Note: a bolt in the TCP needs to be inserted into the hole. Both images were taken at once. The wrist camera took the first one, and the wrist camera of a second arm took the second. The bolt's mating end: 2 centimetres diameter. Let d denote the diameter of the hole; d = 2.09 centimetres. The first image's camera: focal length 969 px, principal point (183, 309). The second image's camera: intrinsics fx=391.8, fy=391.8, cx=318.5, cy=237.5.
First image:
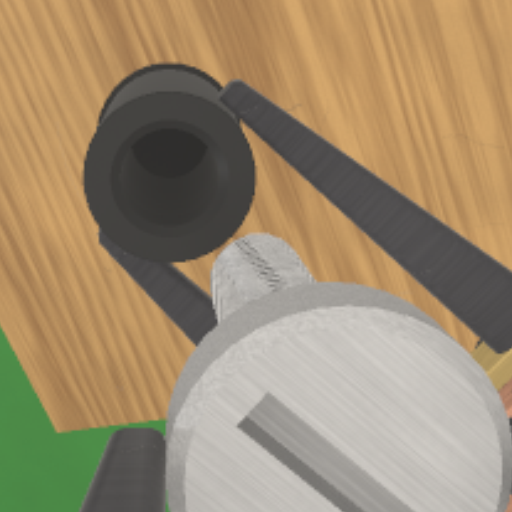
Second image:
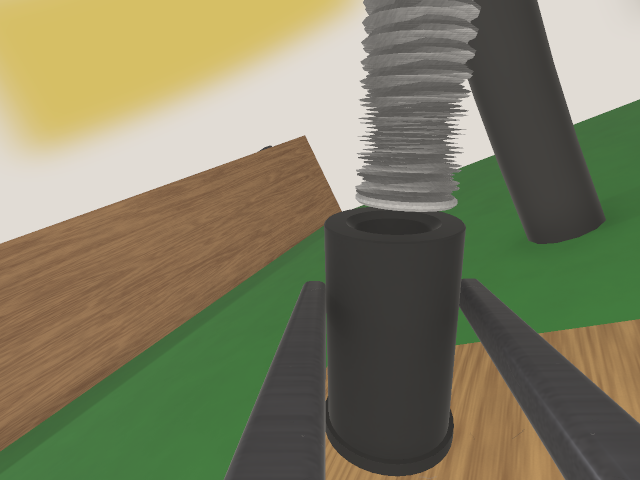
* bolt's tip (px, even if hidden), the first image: (257, 280)
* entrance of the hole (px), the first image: (169, 179)
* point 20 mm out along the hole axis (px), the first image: (169, 198)
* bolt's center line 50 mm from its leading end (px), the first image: (286, 349)
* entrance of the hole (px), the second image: (392, 221)
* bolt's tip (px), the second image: (404, 202)
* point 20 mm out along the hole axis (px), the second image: (395, 143)
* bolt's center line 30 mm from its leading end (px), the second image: (418, 31)
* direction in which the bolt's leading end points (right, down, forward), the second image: [-0.02, 0.96, 0.26]
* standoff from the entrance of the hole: 10.7 mm
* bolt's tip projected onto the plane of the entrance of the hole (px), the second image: (402, 254)
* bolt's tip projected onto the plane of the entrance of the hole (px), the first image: (252, 266)
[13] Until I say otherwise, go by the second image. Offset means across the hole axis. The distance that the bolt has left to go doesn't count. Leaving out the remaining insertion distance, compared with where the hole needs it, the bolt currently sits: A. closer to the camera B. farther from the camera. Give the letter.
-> A
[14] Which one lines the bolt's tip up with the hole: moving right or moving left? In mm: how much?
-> left, 2.5 mm
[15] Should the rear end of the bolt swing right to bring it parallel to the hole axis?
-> no
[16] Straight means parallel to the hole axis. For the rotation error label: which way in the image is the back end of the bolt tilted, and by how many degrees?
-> Right, 2.4°
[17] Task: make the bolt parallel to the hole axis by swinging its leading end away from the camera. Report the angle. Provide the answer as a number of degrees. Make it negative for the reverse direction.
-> 2.7
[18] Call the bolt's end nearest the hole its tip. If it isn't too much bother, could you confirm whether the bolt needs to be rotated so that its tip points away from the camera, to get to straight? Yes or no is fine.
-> Yes
